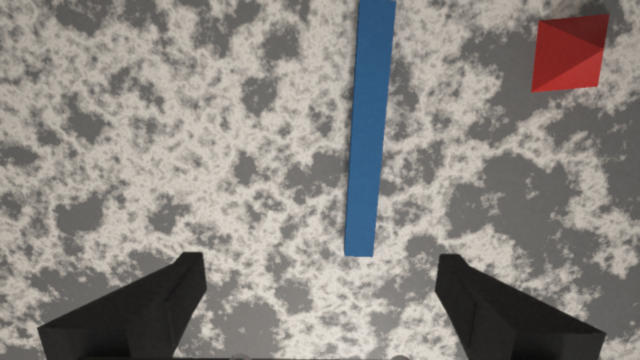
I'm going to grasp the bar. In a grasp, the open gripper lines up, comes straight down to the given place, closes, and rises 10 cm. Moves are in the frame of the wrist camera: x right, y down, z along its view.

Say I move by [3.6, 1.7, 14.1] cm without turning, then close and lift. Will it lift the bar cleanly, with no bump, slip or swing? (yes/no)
yes

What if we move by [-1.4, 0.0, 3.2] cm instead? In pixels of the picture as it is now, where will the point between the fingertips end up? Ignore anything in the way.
[292, 252]

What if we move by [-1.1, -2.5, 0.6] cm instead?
[293, 204]

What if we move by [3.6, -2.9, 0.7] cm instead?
[410, 195]

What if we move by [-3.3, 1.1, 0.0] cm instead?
[234, 300]
